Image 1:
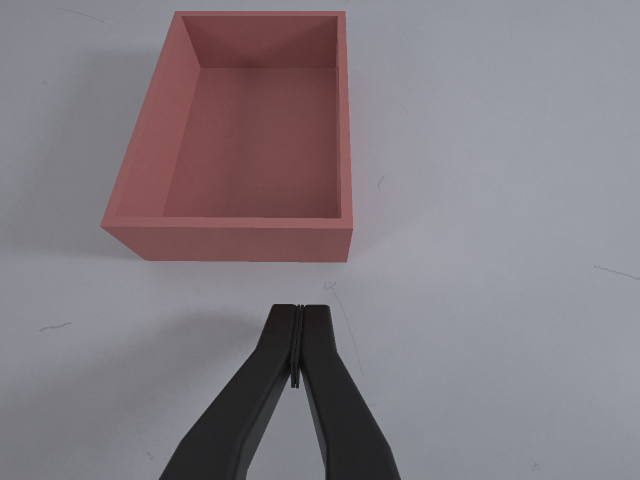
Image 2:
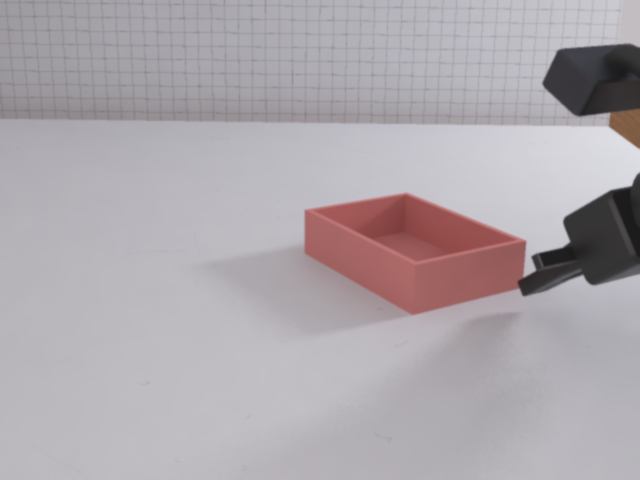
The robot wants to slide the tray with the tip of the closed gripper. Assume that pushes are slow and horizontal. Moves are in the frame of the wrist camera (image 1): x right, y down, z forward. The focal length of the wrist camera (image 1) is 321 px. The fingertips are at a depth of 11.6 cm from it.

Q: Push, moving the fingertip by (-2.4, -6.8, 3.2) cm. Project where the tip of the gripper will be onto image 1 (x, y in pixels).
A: (253, 153)

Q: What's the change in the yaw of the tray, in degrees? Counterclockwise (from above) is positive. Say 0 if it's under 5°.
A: 0

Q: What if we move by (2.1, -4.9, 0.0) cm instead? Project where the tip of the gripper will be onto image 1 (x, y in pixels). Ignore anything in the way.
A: (358, 180)
